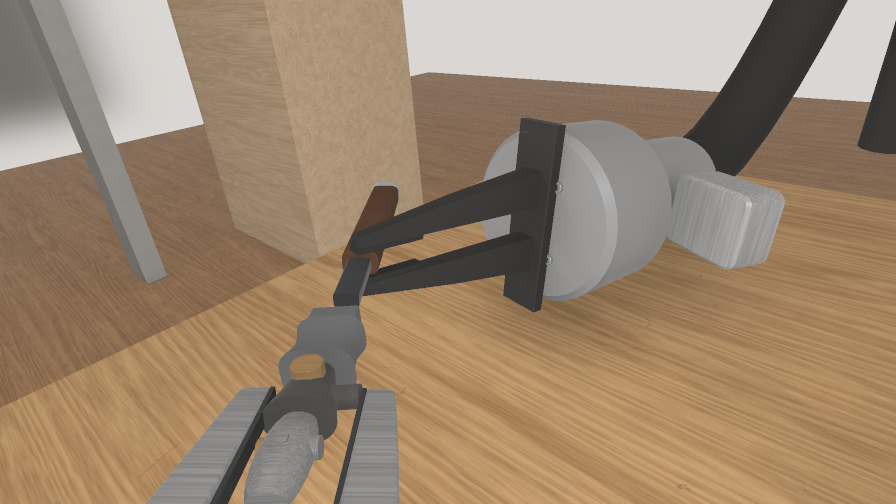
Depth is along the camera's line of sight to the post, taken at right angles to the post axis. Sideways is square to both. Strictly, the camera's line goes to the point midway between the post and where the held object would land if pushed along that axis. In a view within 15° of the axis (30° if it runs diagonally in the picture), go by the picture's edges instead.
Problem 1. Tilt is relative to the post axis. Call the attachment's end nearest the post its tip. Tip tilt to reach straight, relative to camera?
3° toward the camera.
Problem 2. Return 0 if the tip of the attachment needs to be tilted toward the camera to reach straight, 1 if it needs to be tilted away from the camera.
0
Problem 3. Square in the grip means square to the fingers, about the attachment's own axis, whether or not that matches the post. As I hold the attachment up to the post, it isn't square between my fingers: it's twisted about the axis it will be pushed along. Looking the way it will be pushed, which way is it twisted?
Counterclockwise
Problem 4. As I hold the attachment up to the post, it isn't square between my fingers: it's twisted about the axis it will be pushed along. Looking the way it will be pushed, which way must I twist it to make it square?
Clockwise
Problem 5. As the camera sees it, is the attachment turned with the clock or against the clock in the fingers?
against
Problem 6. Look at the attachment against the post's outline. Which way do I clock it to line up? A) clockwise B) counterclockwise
A
